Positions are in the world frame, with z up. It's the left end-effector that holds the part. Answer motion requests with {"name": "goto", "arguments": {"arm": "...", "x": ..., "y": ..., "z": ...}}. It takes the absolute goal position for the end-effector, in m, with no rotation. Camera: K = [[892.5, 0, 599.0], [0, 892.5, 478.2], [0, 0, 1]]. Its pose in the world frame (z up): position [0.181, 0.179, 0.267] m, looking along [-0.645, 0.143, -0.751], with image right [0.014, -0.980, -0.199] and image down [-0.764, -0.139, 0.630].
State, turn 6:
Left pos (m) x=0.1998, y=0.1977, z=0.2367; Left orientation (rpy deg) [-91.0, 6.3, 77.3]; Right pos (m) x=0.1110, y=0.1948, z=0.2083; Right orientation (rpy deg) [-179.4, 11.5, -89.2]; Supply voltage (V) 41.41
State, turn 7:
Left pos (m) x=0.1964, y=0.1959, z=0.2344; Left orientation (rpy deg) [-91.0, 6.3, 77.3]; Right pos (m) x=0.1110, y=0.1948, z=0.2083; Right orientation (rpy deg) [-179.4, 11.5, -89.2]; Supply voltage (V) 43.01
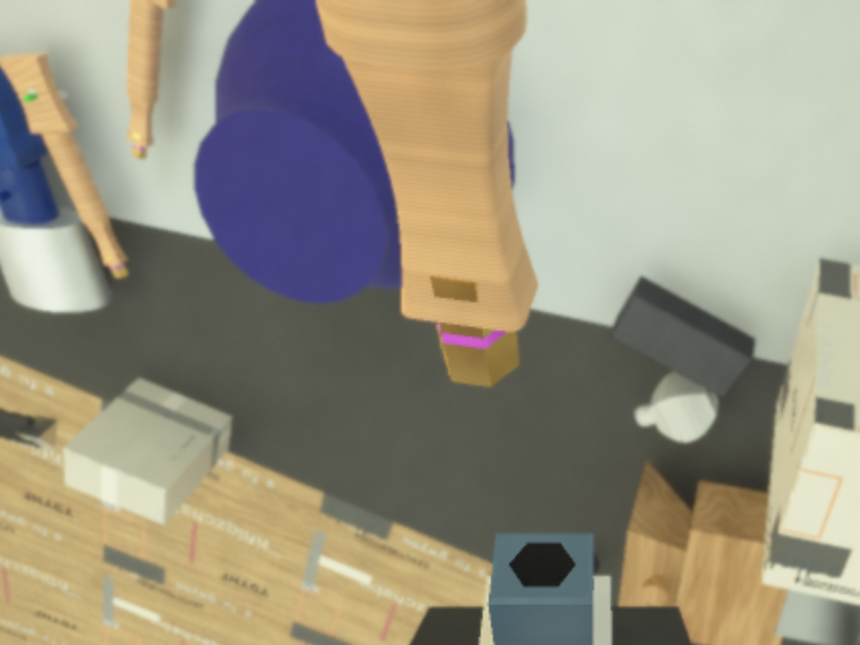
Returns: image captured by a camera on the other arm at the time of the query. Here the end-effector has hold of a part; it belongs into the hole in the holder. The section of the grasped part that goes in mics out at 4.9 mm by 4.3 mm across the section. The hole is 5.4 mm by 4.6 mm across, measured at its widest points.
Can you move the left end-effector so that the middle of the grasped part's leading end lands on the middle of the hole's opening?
{"name": "goto", "arguments": {"arm": "left", "x": 0.1757, "y": 0.1934, "z": 0.2311}}

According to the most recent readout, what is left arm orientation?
[-91.0, 6.3, 77.3]
